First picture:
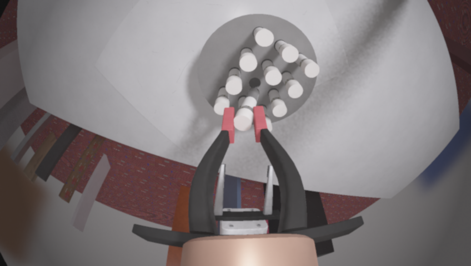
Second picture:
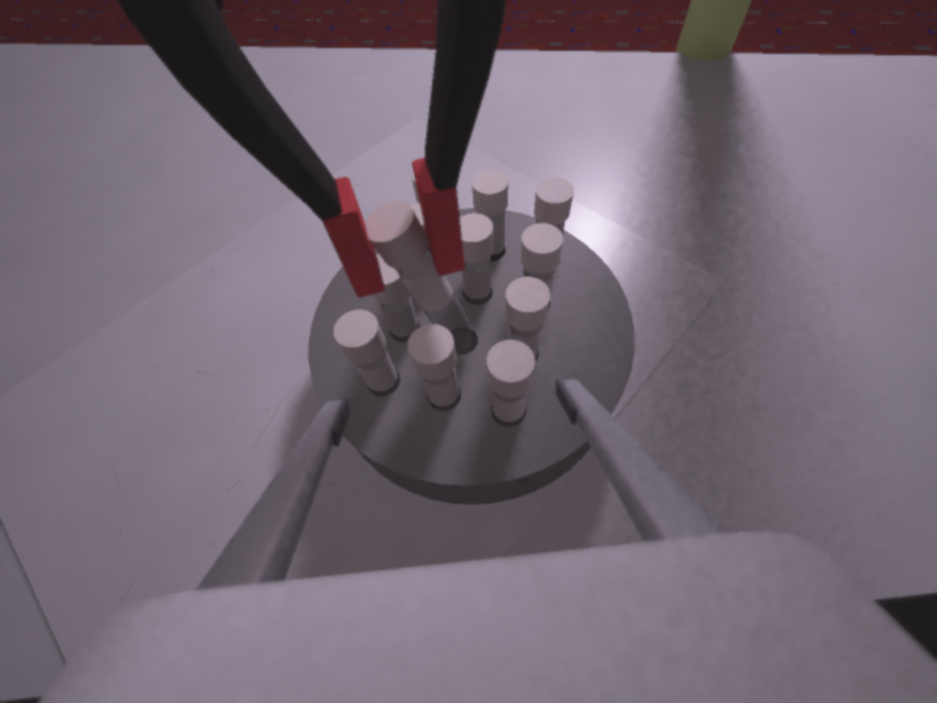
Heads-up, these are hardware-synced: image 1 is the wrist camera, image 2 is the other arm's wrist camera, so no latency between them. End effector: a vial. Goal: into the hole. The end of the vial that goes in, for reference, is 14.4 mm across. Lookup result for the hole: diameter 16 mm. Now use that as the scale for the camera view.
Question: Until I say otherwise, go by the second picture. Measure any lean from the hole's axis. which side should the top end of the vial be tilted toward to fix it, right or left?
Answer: right
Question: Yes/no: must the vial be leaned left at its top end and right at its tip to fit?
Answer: no
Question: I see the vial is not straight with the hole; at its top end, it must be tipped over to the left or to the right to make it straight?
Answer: It must be tipped to the right.
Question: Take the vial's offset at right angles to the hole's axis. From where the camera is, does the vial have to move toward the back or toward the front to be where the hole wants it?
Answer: back
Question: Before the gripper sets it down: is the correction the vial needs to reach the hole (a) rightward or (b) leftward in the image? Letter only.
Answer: b
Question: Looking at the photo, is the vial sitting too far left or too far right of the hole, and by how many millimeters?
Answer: Too far right, 1 mm
